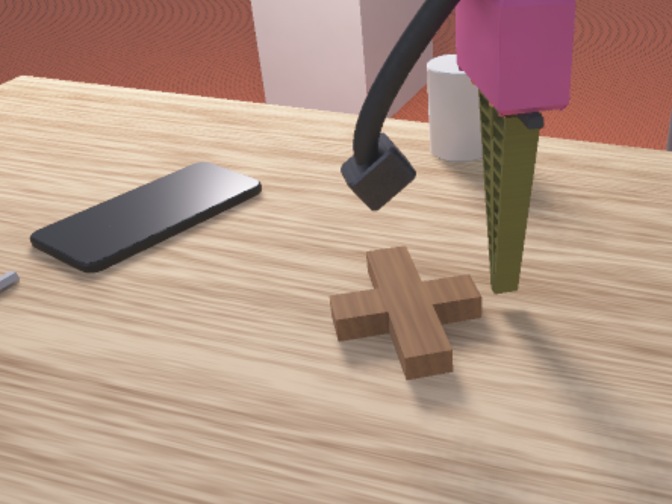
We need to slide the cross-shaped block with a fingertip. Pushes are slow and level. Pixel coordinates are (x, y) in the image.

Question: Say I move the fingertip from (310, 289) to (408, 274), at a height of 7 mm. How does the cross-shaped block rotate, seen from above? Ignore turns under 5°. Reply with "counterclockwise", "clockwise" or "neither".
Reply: clockwise
